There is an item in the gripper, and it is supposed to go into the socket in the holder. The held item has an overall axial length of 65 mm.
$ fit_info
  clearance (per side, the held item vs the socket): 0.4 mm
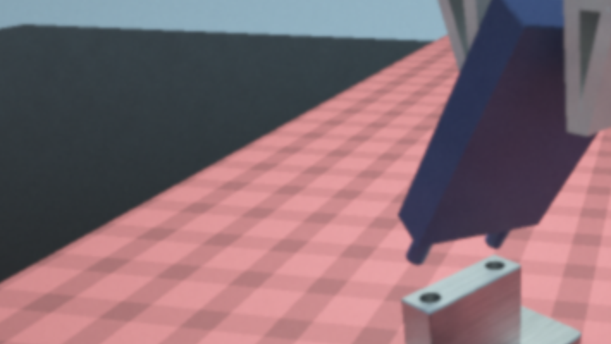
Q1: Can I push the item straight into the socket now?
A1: Not yet. Swing the item's back end 22 degrees to the left and 22 degrees away from the viewer, pivoting on its tip. Twist it 11 degrees anticlockwise, as seen from its back end. Move the item 0.19 cm to the right and 0.29 cm away from the viewer. Then slide it straight in.
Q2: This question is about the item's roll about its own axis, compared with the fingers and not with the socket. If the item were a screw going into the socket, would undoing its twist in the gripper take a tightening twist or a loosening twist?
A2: It would take a loosening twist of 10 degrees.
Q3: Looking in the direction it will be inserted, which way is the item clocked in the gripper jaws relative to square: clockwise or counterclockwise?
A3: Clockwise
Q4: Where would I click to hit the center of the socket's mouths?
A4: (464, 280)
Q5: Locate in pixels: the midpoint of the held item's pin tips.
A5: (455, 251)
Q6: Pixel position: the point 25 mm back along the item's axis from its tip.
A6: (495, 176)
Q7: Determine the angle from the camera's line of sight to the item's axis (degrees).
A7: 46
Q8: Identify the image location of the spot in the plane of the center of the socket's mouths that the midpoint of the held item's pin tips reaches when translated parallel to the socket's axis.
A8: (456, 286)
